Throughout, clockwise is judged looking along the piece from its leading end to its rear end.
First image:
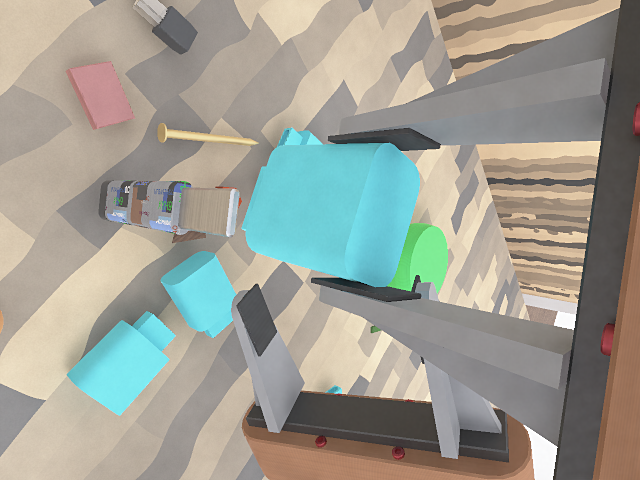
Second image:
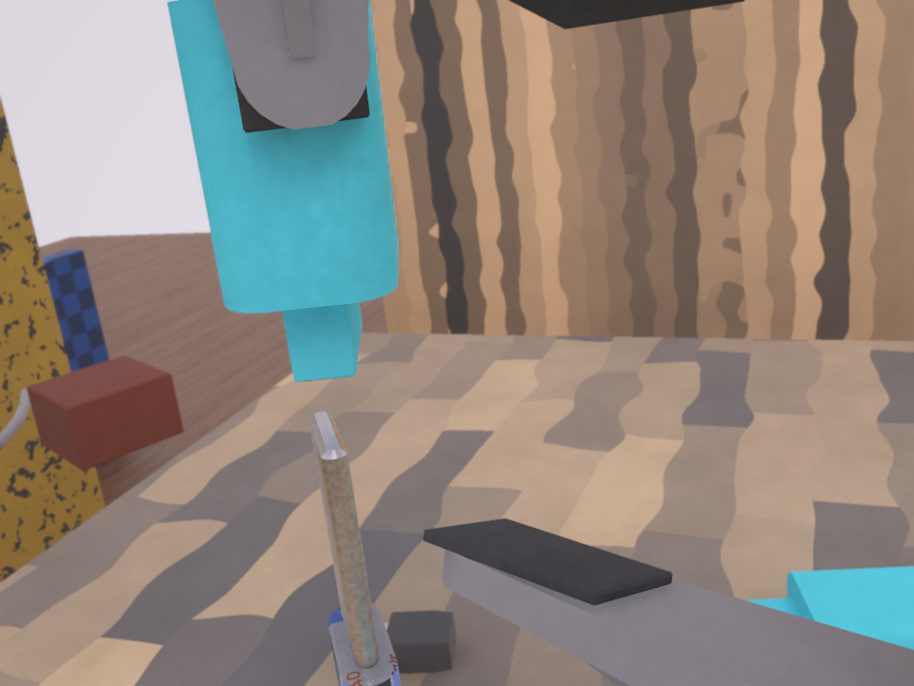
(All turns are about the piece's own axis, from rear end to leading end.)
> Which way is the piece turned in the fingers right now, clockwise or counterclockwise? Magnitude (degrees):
13 degrees counterclockwise

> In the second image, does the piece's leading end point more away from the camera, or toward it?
away
